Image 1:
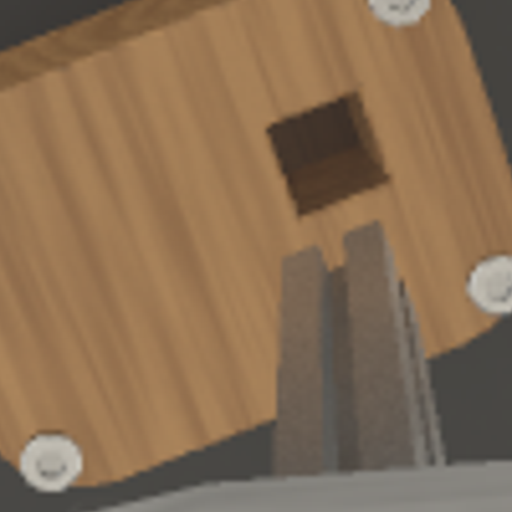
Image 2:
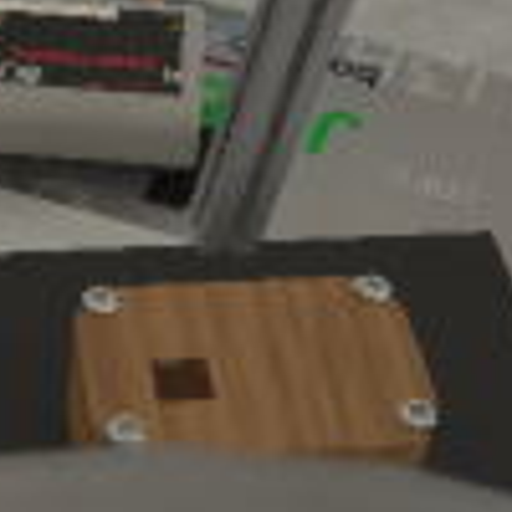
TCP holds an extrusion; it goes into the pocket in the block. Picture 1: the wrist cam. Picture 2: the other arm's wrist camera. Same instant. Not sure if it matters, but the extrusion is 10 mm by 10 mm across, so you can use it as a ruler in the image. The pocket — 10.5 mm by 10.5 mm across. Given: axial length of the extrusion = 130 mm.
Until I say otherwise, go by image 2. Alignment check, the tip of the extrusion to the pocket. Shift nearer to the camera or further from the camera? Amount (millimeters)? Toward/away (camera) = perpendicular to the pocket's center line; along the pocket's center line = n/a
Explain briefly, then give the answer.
Image 2: tip at (221, 233), pocket at (182, 378)
Image 1: tip at (349, 285), pocket at (329, 155)
Let g be the gap along the axis, d the offset away from image 2's camera, and s the offset to the right in image 2
s ≈ 2.7 mm
In image 2 it looks 25.3 mm out along the axis: 0.71 g + 0.7 d = 25.3
In image 1 it looks 11.3 mm out along the axis: 0.25 g + 0.83 d - 0.49 s = 11.3
Solving: g = 29.4 mm, d = 6.4 mm
So: 6.4 mm nearer

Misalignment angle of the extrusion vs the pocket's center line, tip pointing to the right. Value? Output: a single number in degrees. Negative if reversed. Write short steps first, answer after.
Tip at (221, 233)
30 mm back along its center line: (271, 94)
If it were straight, that would be at (247, 83)
The difference has a component of 25.7 px to the right
At about 6.45 px/mm, that's 25.7 / 6.45 = 4.0 mm
Its tail end leans asin(4.0 / 30) = 8° that way, so its tip points to the left
So: -8

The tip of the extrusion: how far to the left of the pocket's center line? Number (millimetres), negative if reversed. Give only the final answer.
-2.7

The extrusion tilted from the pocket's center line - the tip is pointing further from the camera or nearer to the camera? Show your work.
Tip at (221, 233)
30 mm back along its center line: (271, 94)
If it were straight, that would be at (247, 83)
The difference has a component of 5.2 px nearer to the camera
At about 3.79 px/mm, that's 5.2 / 3.79 = 1.4 mm
Its tail end leans asin(1.4 / 30) = 3° that way, so its tip points further from the camera
So: further
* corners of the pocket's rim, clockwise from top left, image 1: (266, 127), (358, 91), (390, 182), (300, 218)
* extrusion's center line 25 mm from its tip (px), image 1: (355, 353)
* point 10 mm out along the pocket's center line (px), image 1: (343, 176)
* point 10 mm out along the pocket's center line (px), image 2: (188, 338)
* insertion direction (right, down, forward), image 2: [-0.03, 0.62, 0.78]
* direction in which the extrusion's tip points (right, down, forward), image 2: [-0.15, 0.56, 0.81]
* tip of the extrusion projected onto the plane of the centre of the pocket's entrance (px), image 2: (200, 357)
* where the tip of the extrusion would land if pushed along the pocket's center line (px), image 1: (307, 213)

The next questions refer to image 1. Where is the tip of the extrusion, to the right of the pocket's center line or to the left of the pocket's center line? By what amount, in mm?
2.3 mm left

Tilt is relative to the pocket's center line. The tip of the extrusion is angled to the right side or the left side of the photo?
It is angled to the right side.

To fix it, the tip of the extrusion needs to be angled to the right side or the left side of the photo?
It needs to be angled to the left side.
